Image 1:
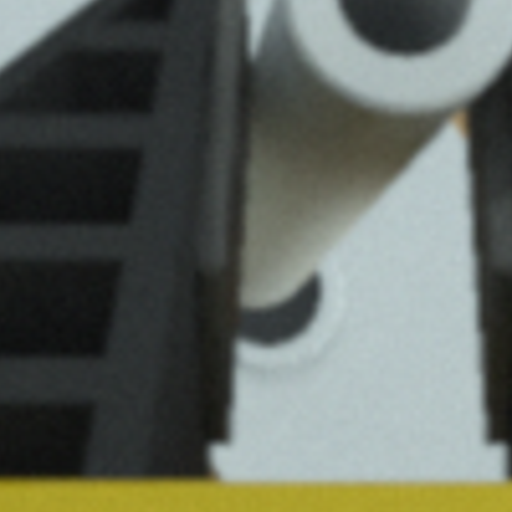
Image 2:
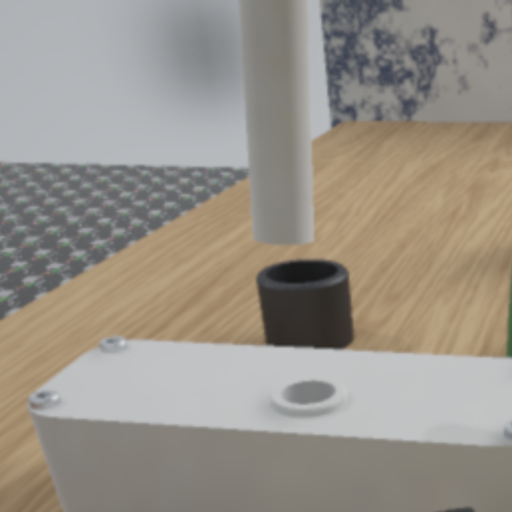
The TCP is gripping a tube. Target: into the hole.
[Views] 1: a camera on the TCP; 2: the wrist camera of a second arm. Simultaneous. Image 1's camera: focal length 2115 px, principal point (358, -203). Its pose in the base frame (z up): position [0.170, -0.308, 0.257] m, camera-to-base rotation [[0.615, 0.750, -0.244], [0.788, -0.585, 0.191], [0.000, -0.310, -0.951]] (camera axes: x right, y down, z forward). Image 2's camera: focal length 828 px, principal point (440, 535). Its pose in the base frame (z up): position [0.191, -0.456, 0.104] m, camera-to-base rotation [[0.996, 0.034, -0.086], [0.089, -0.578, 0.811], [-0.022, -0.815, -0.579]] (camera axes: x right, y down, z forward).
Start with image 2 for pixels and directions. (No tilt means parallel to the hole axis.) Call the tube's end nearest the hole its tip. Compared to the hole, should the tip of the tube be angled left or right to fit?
Right.

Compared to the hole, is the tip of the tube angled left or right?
Left.
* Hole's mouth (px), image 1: (268, 292)
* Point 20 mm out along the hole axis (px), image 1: (260, 274)
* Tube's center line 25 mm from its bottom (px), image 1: (275, 210)
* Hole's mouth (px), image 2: (308, 392)
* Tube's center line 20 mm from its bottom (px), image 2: (278, 118)
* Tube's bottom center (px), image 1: (254, 244)
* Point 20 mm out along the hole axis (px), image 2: (296, 296)
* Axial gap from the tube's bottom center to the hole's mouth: 30.5 mm
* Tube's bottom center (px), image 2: (283, 238)

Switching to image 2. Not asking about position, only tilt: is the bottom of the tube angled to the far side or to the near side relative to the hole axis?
Near side

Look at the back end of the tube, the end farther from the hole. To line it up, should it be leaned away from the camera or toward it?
Toward it
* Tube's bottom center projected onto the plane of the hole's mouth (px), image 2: (303, 390)
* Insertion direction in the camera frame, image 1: [0.00, 0.31, 0.95]
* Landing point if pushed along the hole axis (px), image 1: (268, 276)

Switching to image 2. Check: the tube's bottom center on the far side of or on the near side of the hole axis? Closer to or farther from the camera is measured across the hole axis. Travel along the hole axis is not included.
Far side
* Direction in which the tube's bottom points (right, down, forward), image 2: [-0.05, 0.86, 0.51]

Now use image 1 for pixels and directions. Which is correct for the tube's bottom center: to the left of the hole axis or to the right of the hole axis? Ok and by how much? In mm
Left, 0.1 mm

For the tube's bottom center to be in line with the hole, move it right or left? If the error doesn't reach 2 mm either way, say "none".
none
